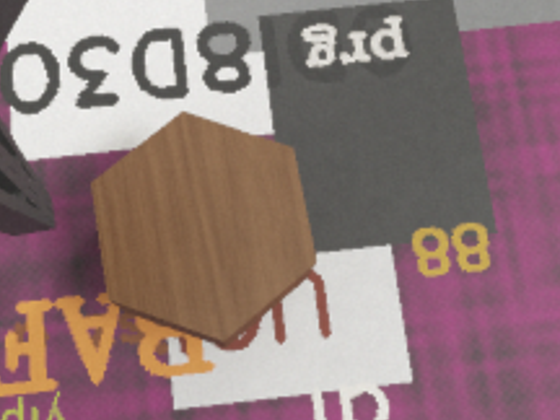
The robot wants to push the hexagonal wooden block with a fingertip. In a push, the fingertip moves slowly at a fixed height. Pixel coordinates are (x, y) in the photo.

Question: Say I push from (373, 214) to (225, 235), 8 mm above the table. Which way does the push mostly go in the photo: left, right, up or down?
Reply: left

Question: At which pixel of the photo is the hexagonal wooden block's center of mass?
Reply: (205, 234)

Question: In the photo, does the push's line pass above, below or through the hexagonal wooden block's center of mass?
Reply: Through it

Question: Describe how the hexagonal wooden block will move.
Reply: It slides along with almost no turn.
